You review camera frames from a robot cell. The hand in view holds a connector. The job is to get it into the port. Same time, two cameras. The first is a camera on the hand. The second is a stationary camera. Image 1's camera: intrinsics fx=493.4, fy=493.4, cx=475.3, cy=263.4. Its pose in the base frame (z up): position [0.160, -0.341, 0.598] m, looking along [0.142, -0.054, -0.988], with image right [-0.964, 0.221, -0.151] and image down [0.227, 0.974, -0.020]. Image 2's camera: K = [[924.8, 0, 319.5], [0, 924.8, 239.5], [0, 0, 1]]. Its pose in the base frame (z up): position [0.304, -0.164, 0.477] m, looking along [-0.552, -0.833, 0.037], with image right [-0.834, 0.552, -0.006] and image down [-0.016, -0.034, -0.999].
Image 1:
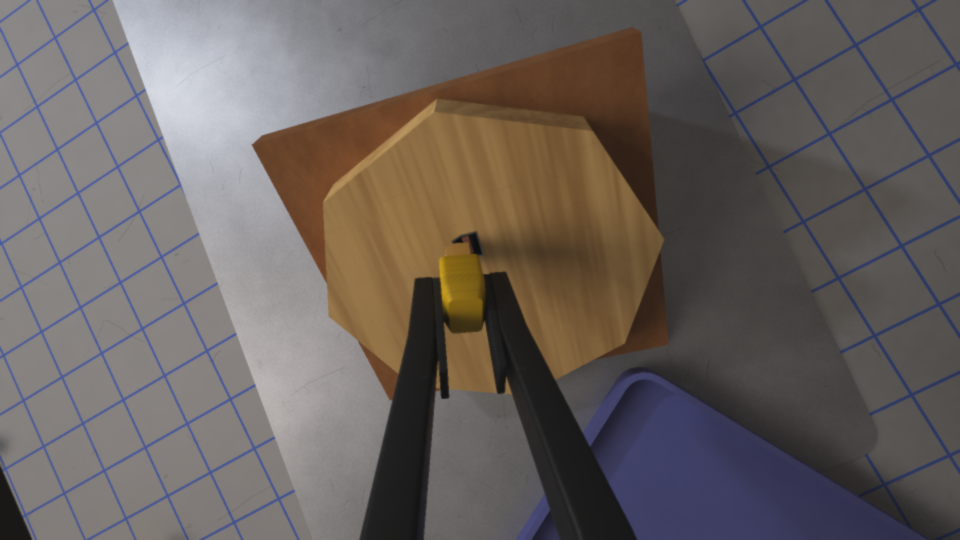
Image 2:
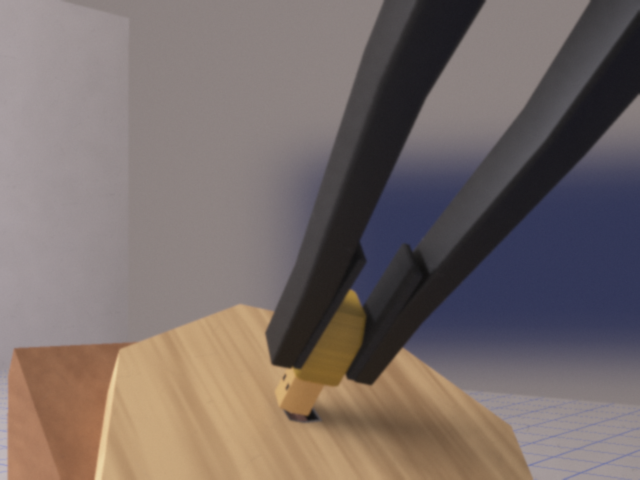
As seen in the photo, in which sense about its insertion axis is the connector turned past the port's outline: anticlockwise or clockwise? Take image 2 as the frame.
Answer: clockwise
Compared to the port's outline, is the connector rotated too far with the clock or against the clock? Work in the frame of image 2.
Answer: with
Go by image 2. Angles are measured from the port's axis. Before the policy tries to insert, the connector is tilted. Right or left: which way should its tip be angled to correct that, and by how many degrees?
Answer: Right, 5 degrees
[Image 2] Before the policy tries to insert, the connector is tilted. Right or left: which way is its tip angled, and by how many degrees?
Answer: Left, 5 degrees
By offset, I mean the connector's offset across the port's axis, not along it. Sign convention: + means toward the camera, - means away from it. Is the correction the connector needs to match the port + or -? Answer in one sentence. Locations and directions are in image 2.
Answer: The correction is -.
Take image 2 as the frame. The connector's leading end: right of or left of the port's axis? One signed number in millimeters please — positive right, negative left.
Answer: -3
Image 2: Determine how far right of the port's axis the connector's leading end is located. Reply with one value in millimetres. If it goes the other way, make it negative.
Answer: -3
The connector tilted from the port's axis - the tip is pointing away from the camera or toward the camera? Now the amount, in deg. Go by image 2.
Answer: Toward, 3°
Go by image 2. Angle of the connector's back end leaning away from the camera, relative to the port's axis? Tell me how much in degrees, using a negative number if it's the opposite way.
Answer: 3
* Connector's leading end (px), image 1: (456, 253)
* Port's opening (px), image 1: (467, 246)
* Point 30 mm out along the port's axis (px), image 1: (466, 304)
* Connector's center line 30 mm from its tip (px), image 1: (465, 313)
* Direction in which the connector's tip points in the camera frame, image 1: [-0.11, -0.54, 0.83]
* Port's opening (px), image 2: (298, 409)
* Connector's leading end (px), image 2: (290, 402)
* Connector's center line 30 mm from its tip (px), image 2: (342, 304)
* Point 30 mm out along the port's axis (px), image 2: (338, 310)
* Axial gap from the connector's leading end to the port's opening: 3 mm
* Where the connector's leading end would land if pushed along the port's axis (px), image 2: (286, 411)
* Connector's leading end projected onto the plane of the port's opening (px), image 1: (457, 249)
